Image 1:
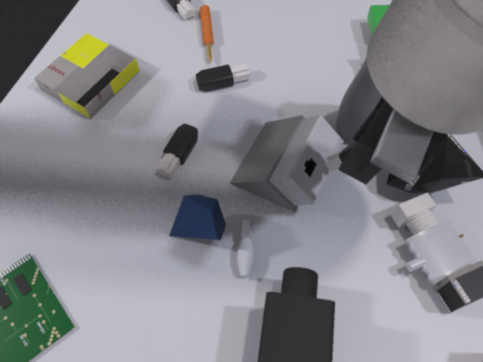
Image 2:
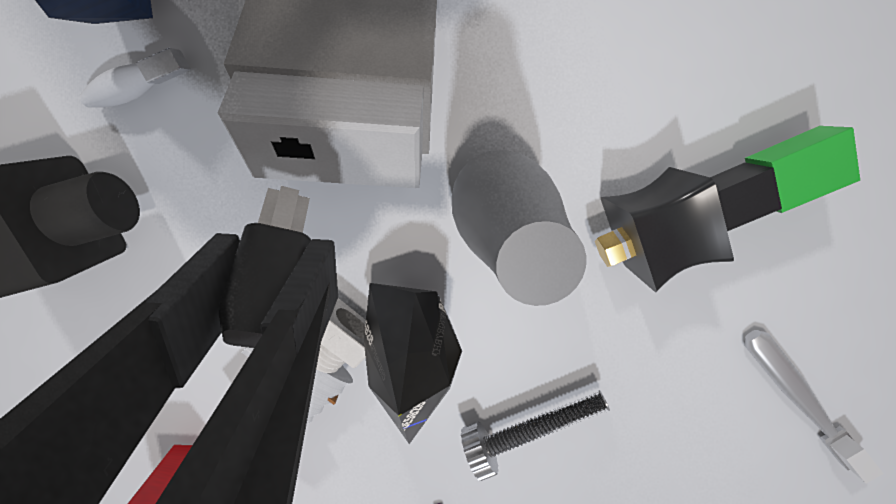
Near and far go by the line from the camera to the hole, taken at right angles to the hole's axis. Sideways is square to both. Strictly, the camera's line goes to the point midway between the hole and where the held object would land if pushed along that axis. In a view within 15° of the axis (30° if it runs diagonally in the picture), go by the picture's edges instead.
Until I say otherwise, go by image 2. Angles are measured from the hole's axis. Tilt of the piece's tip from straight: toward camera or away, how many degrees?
Away, 8.5°

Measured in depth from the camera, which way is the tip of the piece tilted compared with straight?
Away from the camera

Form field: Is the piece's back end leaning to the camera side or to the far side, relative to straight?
The back end leans 8.5° to the camera side.

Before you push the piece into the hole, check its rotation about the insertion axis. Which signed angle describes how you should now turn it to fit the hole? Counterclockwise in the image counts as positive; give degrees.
+20.8°

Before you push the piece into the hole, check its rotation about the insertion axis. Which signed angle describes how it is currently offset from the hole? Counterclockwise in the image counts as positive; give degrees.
-20.8°

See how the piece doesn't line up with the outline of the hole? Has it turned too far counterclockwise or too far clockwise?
clockwise

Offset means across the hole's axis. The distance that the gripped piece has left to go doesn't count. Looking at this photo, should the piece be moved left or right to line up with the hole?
It should be moved left.
